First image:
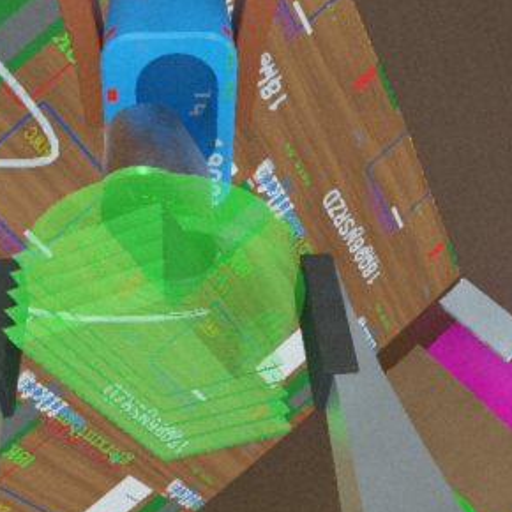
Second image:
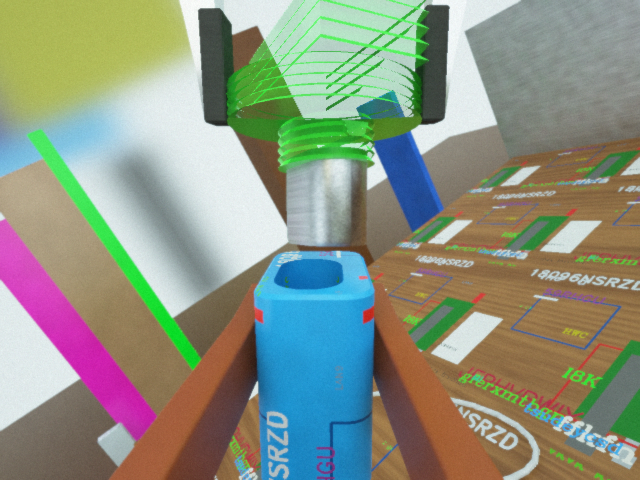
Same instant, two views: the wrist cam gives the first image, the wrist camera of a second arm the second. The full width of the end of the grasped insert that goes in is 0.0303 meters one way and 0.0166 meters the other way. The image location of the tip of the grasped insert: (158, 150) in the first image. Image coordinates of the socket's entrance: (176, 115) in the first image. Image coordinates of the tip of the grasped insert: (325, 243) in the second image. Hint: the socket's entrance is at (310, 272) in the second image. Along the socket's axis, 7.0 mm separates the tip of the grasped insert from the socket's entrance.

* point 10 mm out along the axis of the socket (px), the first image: (178, 141)
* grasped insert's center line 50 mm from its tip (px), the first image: (162, 347)
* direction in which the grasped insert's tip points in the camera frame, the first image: [-0.03, -0.78, 0.63]
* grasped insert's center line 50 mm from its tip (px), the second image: (323, 63)
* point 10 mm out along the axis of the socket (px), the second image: (309, 236)
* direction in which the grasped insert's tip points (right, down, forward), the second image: [0.01, 1.00, 0.04]
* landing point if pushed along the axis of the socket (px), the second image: (325, 267)
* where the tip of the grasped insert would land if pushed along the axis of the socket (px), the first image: (158, 132)

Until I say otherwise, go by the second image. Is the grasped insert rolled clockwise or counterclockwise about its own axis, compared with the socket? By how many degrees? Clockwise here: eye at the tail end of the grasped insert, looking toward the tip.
counterclockwise, 26.5°

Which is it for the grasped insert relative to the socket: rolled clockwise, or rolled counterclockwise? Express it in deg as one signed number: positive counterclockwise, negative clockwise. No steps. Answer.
26.5

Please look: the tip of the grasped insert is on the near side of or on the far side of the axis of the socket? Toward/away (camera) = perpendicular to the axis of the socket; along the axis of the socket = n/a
far side

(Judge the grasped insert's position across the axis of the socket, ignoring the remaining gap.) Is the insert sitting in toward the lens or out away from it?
out

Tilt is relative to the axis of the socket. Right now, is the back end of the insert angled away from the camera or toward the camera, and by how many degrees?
Away from the camera, 8.3 degrees

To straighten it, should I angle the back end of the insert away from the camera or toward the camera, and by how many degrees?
Toward the camera, 8.3 degrees

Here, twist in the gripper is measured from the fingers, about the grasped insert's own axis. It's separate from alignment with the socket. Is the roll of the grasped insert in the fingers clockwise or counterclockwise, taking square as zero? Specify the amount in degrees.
counterclockwise, 26.4°

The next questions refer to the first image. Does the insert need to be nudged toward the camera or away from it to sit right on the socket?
Toward it
